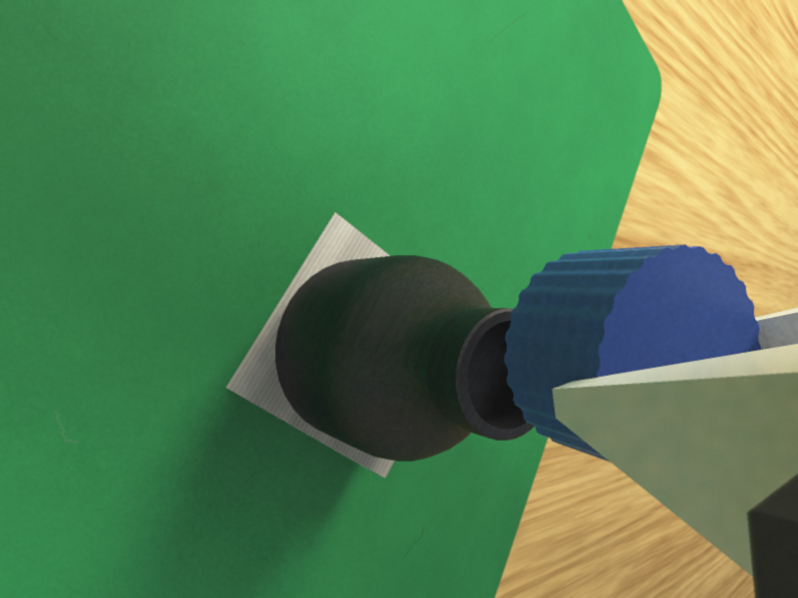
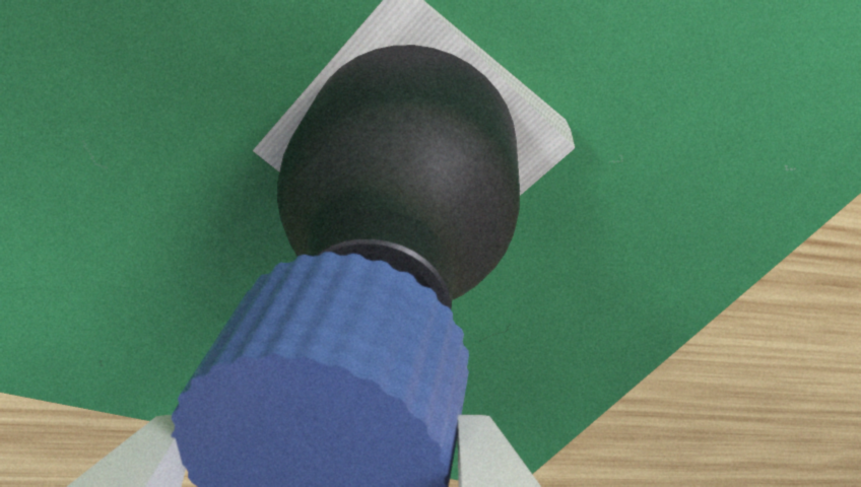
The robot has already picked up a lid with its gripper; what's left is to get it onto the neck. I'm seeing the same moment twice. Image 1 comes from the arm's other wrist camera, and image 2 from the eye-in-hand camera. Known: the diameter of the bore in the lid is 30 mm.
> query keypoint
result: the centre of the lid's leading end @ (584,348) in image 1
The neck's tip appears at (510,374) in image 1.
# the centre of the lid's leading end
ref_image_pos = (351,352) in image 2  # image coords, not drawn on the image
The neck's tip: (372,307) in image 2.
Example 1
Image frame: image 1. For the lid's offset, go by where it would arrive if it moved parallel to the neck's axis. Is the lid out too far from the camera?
No

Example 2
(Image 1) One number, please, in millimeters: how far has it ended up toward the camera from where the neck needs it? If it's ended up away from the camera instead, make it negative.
+2.2 mm

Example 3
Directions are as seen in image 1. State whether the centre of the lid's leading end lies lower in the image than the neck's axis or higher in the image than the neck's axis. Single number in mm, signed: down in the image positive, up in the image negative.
-7.1

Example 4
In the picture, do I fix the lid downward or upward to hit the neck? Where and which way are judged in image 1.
Fix it downward in the picture.

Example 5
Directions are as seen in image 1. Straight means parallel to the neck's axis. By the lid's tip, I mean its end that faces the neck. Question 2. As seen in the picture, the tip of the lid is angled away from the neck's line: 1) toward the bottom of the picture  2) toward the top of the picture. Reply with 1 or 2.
2

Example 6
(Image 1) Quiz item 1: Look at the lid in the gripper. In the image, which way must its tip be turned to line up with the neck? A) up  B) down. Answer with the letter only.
B

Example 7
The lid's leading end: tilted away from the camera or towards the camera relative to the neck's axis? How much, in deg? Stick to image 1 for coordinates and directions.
away, 4.7°

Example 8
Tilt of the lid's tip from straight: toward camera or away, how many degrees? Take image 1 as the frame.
Away, 4.7°
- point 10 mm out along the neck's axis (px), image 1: (544,380)
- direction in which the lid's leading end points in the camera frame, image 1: [-0.44, -0.03, 0.90]
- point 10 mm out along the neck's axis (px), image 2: (364,343)
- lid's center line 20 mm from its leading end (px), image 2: (311,454)
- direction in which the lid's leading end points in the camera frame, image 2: [0.16, -0.52, 0.84]
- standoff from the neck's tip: 21.1 mm
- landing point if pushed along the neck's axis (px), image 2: (371,273)
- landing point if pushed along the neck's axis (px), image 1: (507,340)
